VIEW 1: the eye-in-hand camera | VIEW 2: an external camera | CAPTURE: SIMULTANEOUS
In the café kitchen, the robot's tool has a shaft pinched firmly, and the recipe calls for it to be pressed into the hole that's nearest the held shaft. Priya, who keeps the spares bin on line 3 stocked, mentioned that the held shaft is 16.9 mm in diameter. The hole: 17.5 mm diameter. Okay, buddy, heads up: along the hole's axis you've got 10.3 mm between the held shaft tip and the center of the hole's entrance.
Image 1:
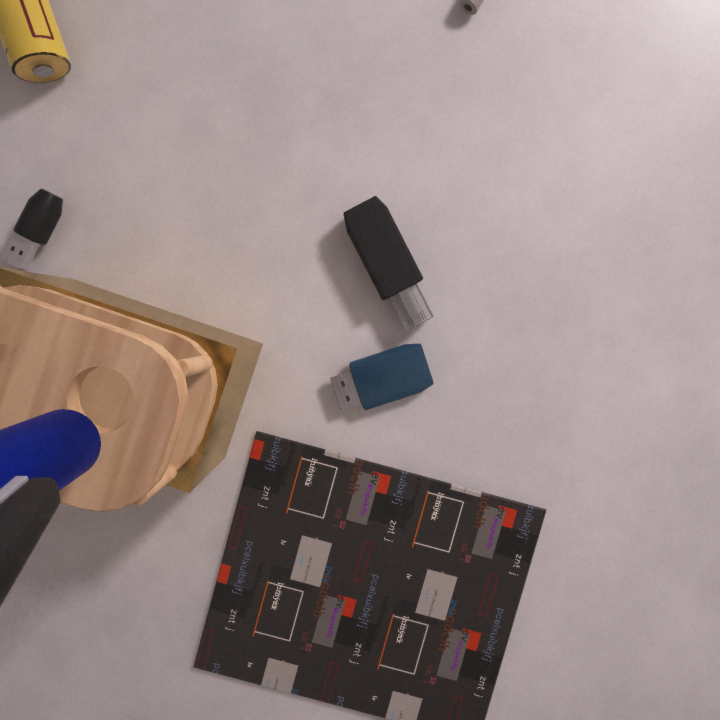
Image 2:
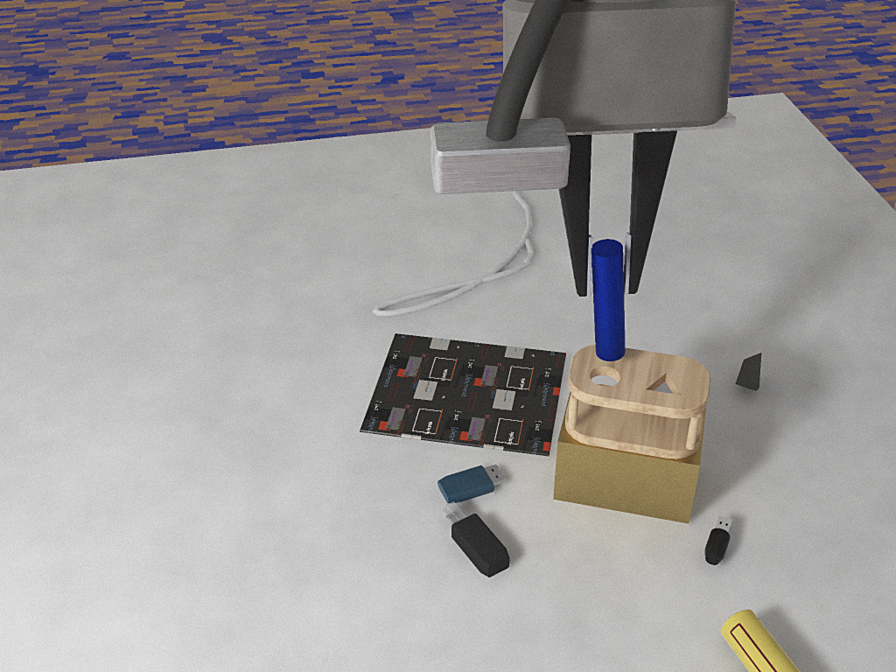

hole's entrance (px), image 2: (605, 376)
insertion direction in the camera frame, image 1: [0.00, -0.05, 1.00]
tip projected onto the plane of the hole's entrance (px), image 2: (609, 365)
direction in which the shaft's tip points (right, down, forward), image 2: [0.12, 0.77, 0.62]
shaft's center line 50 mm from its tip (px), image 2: (608, 282)
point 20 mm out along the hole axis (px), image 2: (607, 349)

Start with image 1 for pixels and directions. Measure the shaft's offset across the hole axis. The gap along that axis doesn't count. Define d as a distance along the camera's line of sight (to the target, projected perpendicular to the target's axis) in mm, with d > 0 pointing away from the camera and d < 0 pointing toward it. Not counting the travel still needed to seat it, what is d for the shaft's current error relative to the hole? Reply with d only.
6.9

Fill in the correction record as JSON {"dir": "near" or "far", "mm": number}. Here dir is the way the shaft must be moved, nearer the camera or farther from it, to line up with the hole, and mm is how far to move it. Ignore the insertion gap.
{"dir": "near", "mm": 6.9}

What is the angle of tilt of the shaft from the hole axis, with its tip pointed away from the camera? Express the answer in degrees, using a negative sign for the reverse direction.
6
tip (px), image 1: (64, 444)
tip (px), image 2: (610, 351)
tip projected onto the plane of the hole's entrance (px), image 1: (85, 435)
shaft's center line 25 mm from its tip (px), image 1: (11, 471)

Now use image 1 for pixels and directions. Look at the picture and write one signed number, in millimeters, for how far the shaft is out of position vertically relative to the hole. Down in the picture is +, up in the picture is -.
+7.4 mm
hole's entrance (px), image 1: (100, 399)
